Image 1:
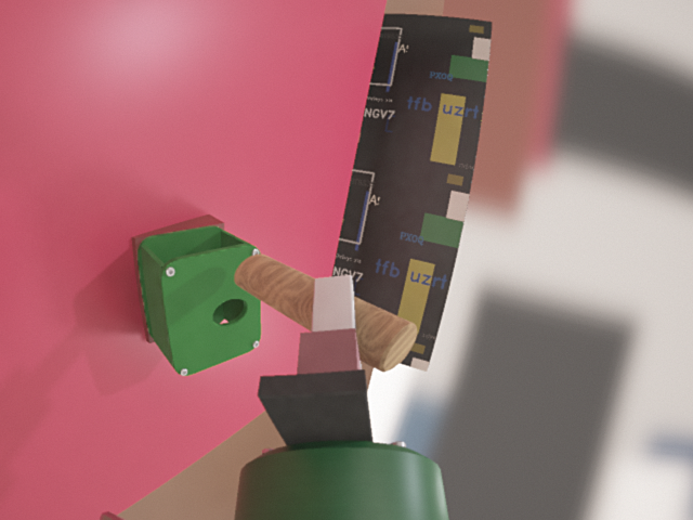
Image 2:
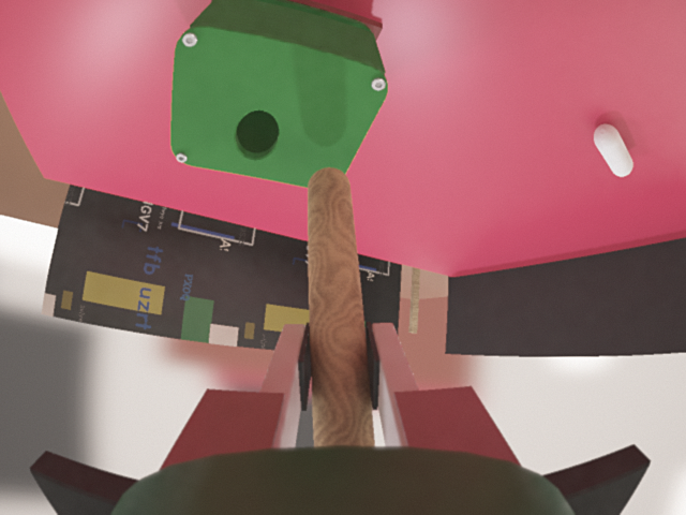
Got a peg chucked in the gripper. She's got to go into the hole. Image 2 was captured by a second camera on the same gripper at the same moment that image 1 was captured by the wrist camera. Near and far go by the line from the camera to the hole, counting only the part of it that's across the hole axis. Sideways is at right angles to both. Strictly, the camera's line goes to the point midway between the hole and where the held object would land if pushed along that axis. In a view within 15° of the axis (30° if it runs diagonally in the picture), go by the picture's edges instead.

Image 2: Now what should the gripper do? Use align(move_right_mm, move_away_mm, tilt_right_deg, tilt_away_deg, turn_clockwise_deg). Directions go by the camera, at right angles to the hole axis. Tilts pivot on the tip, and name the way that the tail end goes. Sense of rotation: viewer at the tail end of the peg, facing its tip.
align(-30.6, -12.2, -2, -1, 20)
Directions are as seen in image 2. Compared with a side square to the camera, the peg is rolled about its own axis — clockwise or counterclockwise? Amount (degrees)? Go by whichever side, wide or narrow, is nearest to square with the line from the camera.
Clockwise, 1°
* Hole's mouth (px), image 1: (230, 312)
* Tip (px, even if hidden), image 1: (251, 269)
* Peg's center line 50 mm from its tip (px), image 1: (310, 302)
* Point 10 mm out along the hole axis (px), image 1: (239, 319)
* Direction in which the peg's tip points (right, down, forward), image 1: [-0.74, -0.28, 0.61]
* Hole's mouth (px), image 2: (256, 136)
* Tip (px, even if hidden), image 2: (329, 187)
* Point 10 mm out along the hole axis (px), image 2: (253, 152)
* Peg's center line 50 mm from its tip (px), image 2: (335, 303)
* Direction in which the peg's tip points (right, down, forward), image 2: [-0.06, -0.85, 0.52]
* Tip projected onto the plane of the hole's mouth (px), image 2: (328, 164)
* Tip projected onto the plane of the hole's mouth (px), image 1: (238, 262)
